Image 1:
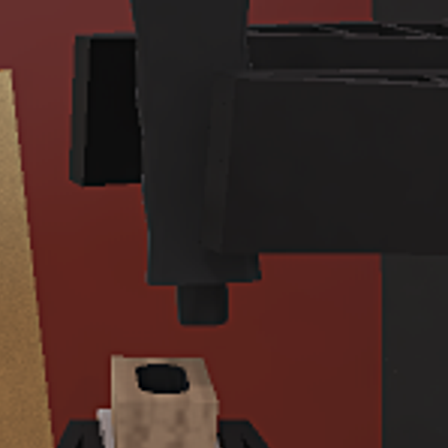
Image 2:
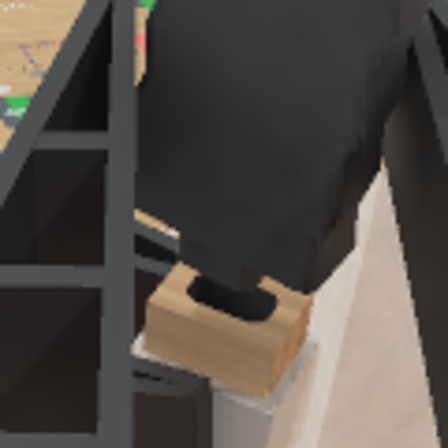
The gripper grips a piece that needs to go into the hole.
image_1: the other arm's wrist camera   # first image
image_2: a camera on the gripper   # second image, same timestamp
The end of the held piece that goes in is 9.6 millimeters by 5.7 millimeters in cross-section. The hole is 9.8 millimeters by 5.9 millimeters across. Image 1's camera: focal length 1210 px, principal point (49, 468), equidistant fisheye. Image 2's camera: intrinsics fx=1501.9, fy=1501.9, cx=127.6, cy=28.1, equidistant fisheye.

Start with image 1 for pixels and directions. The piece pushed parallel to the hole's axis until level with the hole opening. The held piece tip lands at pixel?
(199, 379)
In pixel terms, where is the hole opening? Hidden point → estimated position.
(162, 378)
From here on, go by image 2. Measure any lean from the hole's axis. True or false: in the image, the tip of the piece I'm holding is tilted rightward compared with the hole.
False
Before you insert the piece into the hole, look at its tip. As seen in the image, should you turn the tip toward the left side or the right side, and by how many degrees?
The right side, 6 degrees
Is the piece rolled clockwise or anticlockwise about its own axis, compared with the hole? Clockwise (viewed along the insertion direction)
clockwise
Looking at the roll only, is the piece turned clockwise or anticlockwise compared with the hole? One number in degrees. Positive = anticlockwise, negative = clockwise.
-4
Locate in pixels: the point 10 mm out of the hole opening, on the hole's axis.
(243, 225)
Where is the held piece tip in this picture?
(220, 264)
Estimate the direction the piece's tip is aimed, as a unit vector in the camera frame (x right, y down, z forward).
[-0.17, 0.85, 0.50]
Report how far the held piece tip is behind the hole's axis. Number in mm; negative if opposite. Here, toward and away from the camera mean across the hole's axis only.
-4.0
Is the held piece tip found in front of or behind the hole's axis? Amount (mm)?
in front, 4.0 mm
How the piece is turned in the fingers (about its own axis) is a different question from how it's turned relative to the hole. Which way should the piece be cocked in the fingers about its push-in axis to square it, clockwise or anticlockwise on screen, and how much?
anticlockwise, 31°
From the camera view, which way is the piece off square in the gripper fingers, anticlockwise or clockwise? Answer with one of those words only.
clockwise
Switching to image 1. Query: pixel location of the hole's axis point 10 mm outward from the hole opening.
(164, 295)
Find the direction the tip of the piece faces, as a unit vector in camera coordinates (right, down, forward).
[0.07, 0.94, 0.33]
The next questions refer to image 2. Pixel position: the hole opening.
(232, 296)
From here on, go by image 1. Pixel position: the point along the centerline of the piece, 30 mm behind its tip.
(189, 52)
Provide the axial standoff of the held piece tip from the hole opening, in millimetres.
7.6 mm
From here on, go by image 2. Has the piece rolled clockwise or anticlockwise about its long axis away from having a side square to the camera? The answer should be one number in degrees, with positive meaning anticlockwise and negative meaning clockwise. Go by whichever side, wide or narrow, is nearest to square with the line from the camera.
-20
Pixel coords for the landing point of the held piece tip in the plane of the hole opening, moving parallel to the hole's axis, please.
(212, 318)
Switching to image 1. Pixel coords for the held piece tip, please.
(202, 317)
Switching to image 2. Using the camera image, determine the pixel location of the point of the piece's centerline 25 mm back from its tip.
(275, 60)
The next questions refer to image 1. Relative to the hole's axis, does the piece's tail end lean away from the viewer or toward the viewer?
away
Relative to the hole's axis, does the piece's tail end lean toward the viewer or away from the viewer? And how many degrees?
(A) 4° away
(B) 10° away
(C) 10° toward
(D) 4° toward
A
